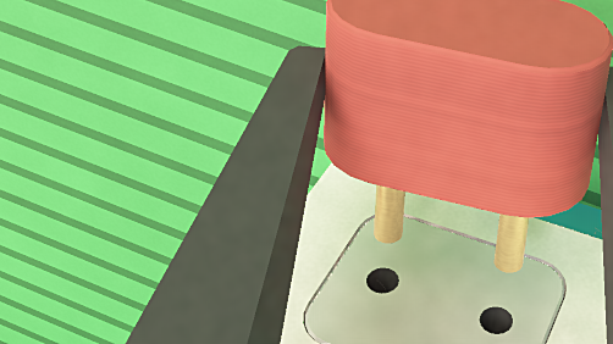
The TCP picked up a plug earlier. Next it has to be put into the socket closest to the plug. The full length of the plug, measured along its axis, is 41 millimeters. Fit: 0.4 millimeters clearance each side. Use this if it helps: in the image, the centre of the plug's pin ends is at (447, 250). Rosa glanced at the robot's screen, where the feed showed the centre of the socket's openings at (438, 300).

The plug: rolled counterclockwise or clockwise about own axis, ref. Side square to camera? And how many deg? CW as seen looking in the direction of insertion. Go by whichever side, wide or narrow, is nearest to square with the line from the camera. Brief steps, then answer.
Across its leading end, its midline runs from (375, 233) to (521, 268)
Square to the camera, that would run from (371, 243) to (523, 256)
So it's rolled about 13° clockwise
Answer: 13° clockwise
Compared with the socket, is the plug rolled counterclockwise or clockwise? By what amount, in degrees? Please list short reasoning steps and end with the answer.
Across its leading end, its midline runs from (375, 233) to (521, 268)
Matched to the socket, that would run from (378, 228) to (519, 273)
So it's rolled about 6° counterclockwise
Answer: 6° counterclockwise
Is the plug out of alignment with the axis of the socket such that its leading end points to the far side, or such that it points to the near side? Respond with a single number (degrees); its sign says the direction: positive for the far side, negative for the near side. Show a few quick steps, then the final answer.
If it were straight, the plug would be seen about 42° from end-on
It's seen about 48° from end-on
Its tail end leans 48 - 42 = 6° to the far side, so its leading end points to the near side
Answer: -6
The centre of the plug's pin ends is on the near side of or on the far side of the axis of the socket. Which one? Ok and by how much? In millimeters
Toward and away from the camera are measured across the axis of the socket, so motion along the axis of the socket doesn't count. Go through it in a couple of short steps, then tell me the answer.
Leading end at (447, 250), socket at (438, 300)
Gap along the axis ≈ 8.3 mm
Pushed straight in, it lands at (444, 286)
Its miss has a component of 13.6 px to the far side
Scale that way ≈ 5.13 px/mm
Offset = 13.6 / 5.13 = 2.7 mm
Answer: 2.7 mm to the far side
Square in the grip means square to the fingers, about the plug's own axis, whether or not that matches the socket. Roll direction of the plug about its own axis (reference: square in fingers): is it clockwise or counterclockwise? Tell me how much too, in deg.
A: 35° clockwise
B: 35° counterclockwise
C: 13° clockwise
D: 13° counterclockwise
C
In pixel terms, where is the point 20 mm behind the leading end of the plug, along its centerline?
(457, 143)
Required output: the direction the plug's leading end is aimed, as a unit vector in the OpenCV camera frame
[-0.10, 0.87, 0.48]
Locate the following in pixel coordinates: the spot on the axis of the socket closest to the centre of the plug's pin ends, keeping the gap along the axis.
(441, 263)
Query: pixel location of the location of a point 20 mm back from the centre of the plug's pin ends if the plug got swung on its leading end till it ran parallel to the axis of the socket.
(455, 153)
